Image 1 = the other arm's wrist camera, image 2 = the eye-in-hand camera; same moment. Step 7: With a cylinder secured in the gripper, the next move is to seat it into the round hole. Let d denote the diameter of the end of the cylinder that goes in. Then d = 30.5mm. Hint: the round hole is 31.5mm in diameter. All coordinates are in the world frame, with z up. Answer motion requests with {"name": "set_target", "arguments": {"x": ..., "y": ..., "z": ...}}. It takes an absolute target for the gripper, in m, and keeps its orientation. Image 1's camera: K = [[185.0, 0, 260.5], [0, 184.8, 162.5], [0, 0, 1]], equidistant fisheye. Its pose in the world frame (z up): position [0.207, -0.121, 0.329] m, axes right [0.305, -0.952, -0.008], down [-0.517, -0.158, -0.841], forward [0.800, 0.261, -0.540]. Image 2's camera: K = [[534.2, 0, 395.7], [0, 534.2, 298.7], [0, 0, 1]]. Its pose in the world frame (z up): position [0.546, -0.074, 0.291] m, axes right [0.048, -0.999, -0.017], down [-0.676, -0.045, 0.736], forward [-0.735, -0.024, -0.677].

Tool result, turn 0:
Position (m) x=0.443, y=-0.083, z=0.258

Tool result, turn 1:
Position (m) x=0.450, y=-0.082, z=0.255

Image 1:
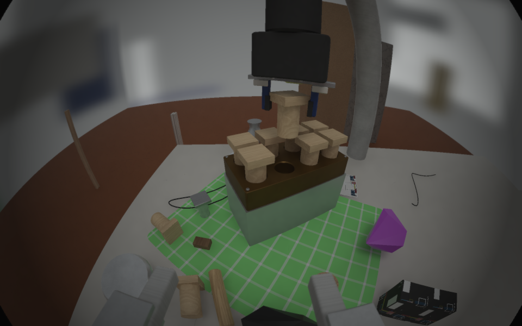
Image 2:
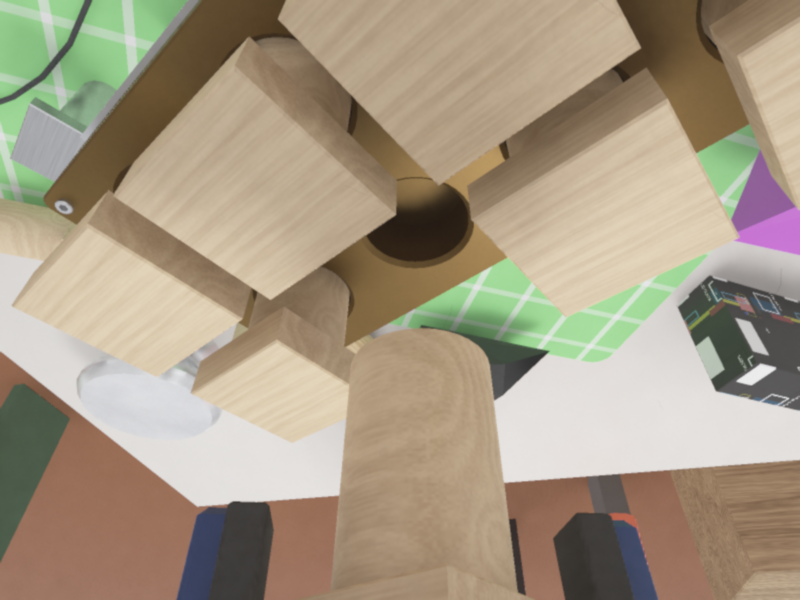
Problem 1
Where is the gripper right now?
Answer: x=0.450, y=-0.082, z=0.255
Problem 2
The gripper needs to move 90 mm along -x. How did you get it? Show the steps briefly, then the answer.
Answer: Now at x=0.450, y=-0.082, z=0.255
Move by x=-0.090, y=0.000, z=0.000
x: 0.450 - 0.090 = 0.360
y: -0.082 + 0.000 = -0.082
z: 0.255 + 0.000 = 0.255
Answer: {"name": "set_target", "arguments": {"x": 0.360, "y": -0.082, "z": 0.255}}
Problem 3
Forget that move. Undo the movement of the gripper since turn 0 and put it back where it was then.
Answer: {"name": "set_target", "arguments": {"x": 0.443, "y": -0.083, "z": 0.258}}
